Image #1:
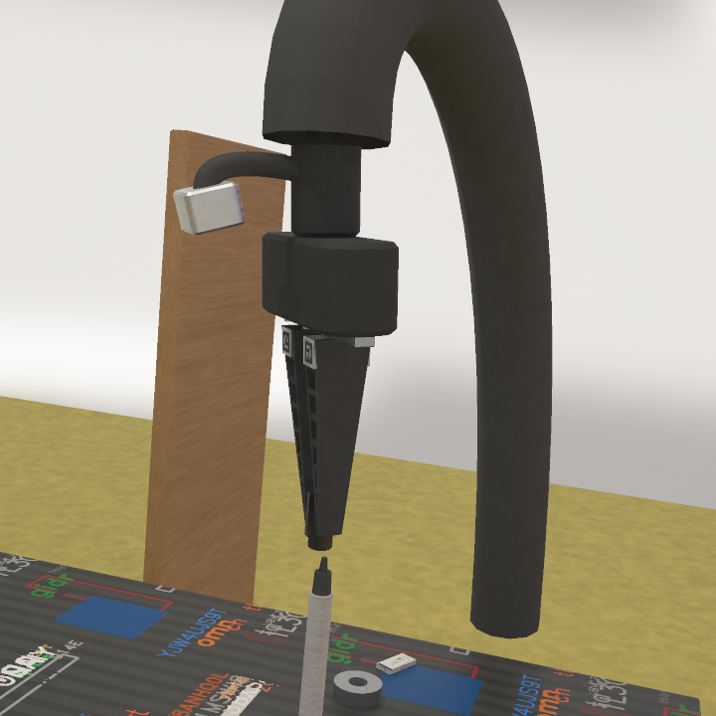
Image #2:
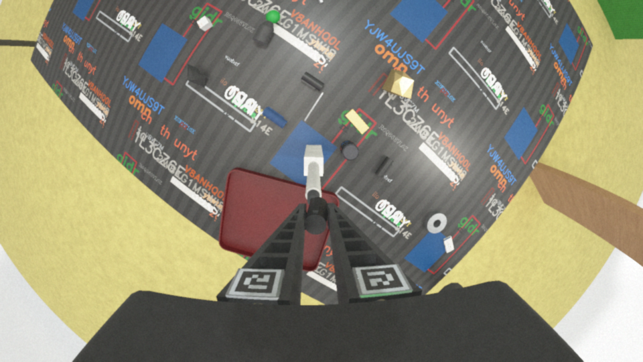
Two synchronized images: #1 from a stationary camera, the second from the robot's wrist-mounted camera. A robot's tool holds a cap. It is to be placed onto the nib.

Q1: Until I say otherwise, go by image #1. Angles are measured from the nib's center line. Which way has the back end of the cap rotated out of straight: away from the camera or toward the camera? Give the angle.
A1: Toward the camera, 5°

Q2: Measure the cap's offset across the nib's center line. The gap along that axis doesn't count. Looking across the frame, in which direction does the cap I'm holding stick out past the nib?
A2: To the left.

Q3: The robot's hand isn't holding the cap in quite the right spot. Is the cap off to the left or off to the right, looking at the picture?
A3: It's off to the left.

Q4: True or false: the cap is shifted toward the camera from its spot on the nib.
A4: False

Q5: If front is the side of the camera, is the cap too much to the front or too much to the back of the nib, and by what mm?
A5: Too much to the back, 3.2 mm.

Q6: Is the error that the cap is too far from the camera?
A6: Yes
